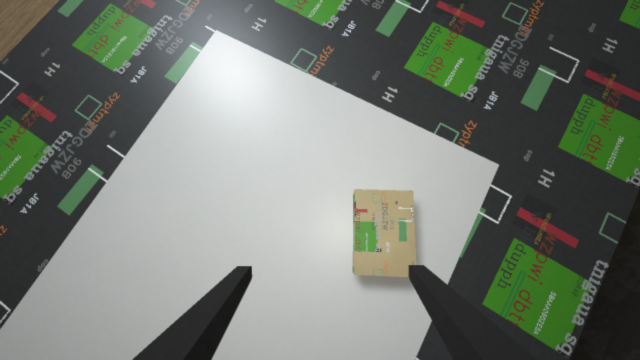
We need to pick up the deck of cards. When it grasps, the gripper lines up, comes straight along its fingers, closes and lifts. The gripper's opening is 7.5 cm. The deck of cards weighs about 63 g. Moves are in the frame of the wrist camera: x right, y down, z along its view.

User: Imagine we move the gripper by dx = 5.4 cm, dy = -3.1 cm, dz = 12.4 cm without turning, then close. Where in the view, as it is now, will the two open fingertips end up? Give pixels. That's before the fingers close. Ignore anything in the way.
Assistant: (341, 192) and (418, 191)

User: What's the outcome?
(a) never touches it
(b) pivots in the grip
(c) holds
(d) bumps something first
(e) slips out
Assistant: a

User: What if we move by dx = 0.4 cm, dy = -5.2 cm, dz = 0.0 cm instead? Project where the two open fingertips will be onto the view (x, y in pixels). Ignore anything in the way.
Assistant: (259, 163) and (416, 160)

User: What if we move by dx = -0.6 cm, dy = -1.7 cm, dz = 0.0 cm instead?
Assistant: (240, 236) and (396, 235)

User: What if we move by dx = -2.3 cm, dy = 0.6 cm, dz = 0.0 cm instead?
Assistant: (205, 284) and (360, 284)

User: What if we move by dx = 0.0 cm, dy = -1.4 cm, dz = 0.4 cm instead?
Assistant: (254, 239) and (405, 238)

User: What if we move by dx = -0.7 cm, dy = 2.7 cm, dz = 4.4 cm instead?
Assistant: (260, 286) and (373, 286)

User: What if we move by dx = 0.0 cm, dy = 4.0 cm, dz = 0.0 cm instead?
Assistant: (252, 354) and (408, 355)

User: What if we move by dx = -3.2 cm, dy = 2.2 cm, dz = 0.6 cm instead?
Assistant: (193, 310) and (340, 310)
